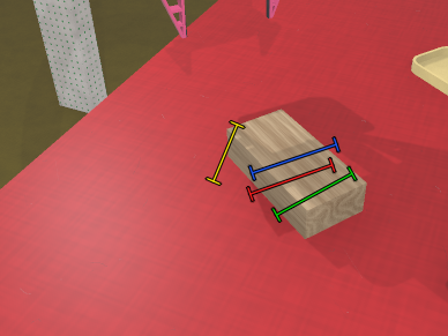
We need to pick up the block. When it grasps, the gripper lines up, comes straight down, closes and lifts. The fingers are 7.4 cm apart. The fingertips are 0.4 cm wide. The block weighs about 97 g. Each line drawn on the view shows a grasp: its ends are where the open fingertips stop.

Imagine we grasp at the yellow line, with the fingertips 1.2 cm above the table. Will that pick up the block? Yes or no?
No
